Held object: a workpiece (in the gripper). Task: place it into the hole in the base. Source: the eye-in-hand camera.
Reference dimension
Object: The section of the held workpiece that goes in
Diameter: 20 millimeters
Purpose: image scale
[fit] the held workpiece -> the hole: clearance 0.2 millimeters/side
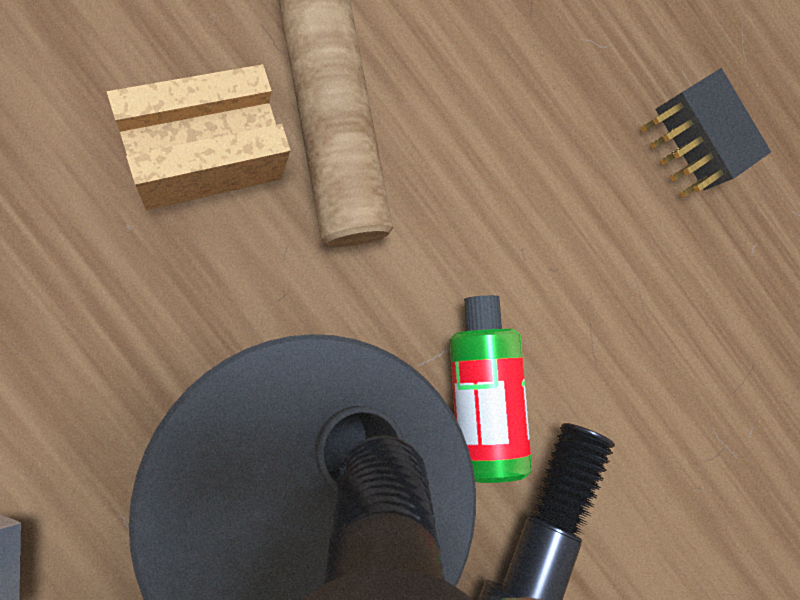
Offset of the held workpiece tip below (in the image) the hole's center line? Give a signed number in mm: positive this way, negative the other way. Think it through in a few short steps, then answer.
Tip at [382, 475], hole at [362, 451]
Gap along the axis ≈ 23.8 mm
Pushed straight in, it lands at [359, 462]
Its miss has a component of 10.9 px down in the image
Scale that way ≈ 3.94 px/mm
Offset = 10.9 / 3.94 = 2.8 mm
Answer: 2.8
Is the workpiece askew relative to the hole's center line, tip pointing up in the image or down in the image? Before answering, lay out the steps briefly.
Tip at [382, 475]
30 mm back along its center line: [384, 550]
If it were straight, that would be at [424, 498]
The difference has a component of 51.9 px down in the image
At about 5.85 px/mm, that's 51.9 / 5.85 = 8.9 mm
Its rear end leans asin(8.9 / 30) = 17° that way, so its tip points up in the image
Answer: Up
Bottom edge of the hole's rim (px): [362, 492]
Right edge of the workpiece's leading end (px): [422, 477]
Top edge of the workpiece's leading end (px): [382, 437]
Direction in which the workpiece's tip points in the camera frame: [-0.04, -0.16, 0.99]
